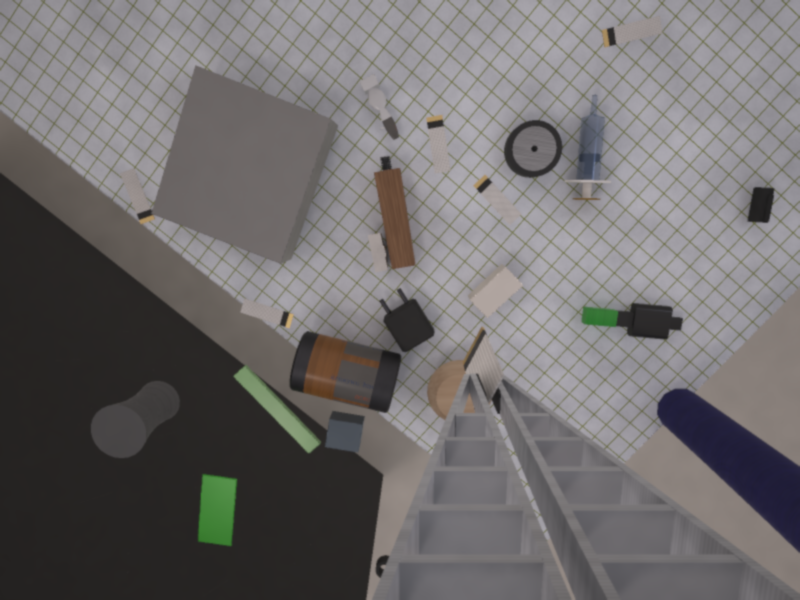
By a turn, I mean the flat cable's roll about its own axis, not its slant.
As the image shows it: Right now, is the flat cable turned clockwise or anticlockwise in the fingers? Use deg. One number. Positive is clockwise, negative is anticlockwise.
26
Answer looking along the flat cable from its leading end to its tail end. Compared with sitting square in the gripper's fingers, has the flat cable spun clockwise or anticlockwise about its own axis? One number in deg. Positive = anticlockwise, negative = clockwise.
26
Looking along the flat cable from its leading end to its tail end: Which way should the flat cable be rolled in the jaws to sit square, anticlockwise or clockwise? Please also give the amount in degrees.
clockwise, 26°
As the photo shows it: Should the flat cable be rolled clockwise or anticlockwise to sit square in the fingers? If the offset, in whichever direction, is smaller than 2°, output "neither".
anticlockwise
